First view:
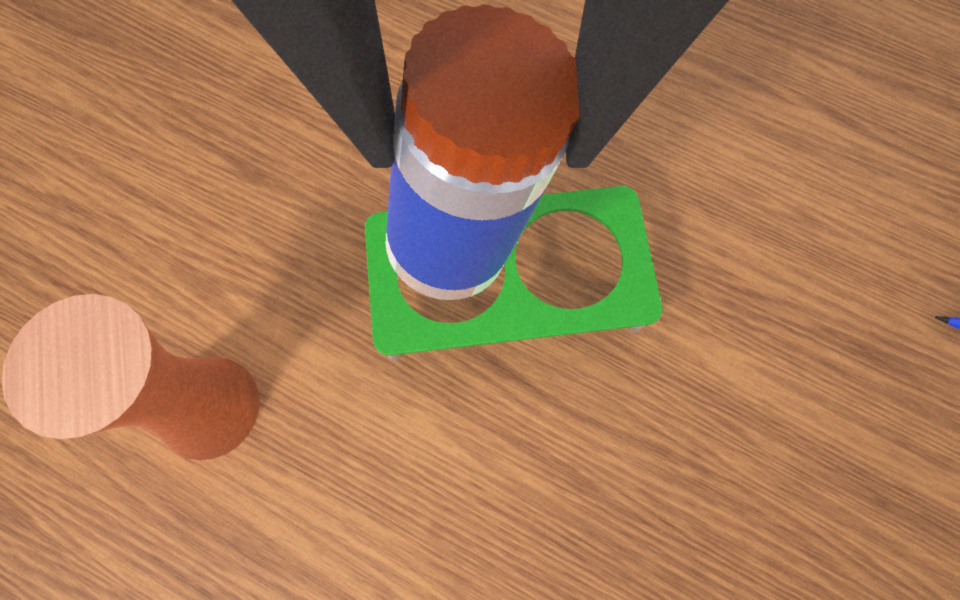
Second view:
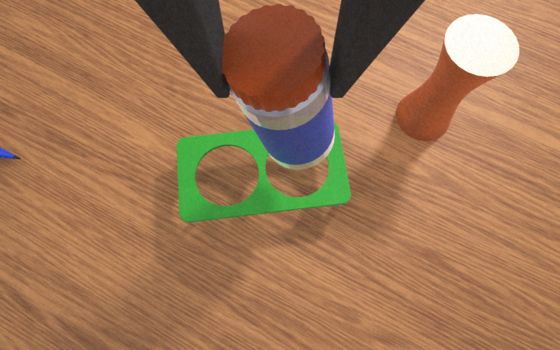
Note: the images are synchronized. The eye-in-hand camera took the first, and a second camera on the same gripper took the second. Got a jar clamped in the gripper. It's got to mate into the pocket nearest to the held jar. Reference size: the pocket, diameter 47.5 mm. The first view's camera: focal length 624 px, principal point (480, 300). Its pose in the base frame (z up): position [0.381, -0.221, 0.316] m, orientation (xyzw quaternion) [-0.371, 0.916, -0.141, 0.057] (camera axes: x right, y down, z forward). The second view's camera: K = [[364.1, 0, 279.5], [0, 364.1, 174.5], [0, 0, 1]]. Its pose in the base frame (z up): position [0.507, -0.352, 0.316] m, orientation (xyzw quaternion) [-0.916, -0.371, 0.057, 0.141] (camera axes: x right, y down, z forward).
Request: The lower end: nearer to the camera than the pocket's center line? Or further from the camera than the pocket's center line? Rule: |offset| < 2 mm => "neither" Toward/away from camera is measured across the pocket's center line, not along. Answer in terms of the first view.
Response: Nearer

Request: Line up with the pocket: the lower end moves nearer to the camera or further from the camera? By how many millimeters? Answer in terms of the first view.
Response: Further, 5.3 mm

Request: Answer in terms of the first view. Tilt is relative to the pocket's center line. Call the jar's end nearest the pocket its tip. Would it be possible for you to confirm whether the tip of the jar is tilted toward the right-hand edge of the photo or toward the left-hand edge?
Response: It is tilted toward the left-hand edge.

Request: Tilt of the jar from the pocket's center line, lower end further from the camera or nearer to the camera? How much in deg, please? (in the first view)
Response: 0°
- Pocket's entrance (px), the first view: (450, 270)
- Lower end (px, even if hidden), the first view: (446, 244)
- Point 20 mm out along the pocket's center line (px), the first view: (448, 253)
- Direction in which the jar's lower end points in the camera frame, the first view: [-0.17, 0.33, 0.93]
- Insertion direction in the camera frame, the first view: [0.00, 0.30, 0.95]
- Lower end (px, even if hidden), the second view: (299, 137)
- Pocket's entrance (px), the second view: (297, 166)
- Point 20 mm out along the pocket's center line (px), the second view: (298, 156)
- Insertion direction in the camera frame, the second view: [0.00, 0.30, 0.95]
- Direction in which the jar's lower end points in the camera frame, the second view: [0.17, 0.27, 0.95]
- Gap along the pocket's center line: 41.9 mm
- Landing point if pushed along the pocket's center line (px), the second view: (296, 159)
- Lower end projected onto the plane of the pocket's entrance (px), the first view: (451, 282)
